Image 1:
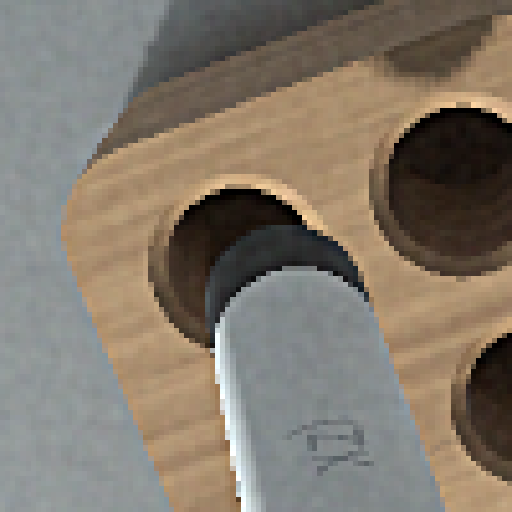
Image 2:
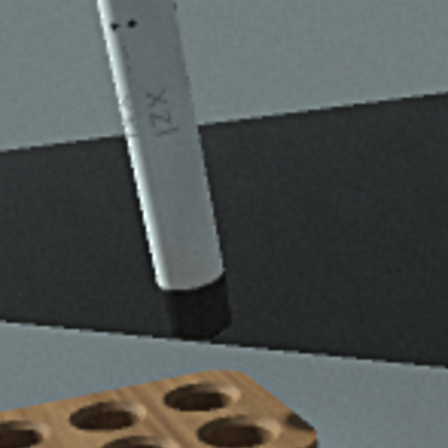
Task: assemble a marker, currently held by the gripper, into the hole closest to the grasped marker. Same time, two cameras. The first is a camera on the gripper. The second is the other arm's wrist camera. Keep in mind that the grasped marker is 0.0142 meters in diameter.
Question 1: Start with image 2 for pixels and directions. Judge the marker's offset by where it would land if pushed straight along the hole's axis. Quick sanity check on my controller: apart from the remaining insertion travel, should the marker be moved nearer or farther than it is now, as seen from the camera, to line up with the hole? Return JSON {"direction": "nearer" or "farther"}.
{"direction": "farther"}
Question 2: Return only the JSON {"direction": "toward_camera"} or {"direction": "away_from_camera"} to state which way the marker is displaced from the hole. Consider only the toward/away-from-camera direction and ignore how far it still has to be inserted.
{"direction": "toward_camera"}
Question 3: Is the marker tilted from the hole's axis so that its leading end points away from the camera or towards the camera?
away
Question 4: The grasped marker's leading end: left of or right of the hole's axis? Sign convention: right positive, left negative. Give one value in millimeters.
1
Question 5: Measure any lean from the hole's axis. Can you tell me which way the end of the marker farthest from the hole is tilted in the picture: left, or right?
Left
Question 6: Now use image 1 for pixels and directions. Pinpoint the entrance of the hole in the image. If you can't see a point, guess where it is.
(241, 266)
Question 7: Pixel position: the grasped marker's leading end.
(284, 297)
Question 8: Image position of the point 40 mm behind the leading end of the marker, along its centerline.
(332, 474)
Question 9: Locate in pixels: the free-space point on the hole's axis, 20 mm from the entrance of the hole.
(227, 315)
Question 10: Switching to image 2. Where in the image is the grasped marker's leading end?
(200, 328)
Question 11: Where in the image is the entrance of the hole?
(201, 396)
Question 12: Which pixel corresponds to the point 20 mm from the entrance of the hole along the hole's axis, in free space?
(195, 314)
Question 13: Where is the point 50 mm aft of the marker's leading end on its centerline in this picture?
(156, 107)
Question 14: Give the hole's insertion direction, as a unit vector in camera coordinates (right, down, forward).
[0.14, 0.91, 0.38]
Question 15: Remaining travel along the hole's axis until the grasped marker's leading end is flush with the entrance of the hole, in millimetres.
18 mm
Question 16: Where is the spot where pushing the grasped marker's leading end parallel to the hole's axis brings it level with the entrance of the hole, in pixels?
(206, 404)
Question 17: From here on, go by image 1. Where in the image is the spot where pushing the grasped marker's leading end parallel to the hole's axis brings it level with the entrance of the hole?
(292, 254)
